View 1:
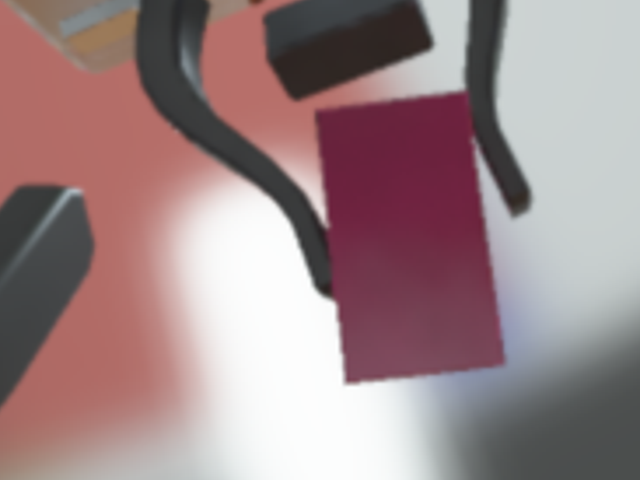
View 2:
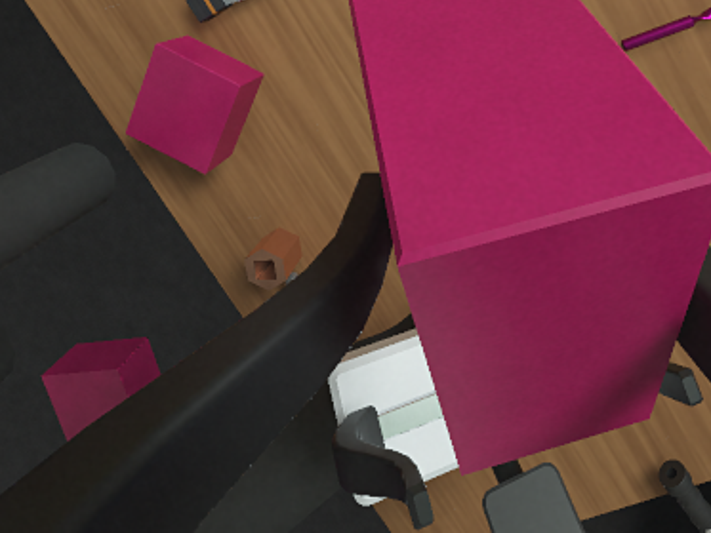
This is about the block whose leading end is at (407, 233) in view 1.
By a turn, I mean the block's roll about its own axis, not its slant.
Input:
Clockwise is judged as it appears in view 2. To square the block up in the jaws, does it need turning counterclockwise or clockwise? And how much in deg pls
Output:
17° clockwise
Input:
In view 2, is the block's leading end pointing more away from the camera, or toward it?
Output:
Away
